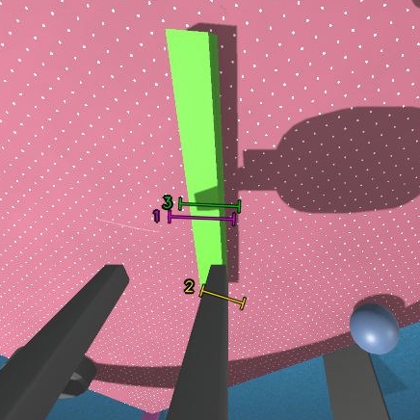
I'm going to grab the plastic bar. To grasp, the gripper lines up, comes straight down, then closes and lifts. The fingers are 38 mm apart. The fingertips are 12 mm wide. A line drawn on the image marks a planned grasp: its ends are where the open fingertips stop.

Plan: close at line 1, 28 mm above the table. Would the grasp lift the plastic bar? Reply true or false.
false
